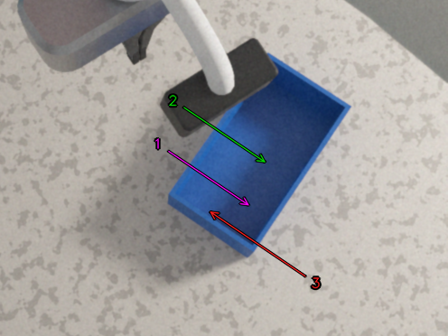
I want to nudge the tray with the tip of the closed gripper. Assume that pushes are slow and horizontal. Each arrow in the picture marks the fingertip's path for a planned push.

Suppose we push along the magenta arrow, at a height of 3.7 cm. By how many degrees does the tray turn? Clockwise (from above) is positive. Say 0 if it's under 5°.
-35
